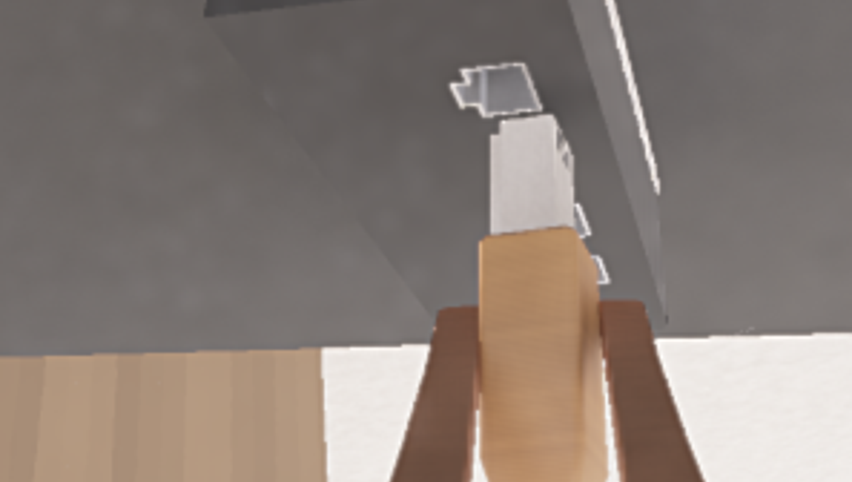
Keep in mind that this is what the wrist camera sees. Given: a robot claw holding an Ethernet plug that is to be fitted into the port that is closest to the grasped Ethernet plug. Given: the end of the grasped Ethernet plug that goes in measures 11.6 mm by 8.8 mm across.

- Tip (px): (537, 136)
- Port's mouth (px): (502, 90)
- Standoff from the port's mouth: 4.1 mm
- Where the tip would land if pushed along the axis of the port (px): (536, 106)
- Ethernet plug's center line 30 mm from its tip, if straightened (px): (543, 382)

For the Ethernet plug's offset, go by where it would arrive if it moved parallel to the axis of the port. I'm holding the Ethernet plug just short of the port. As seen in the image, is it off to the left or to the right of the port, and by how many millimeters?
To the right, 4.3 mm

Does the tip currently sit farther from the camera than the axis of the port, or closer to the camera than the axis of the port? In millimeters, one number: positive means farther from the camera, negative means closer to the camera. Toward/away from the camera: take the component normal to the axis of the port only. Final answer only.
4.9
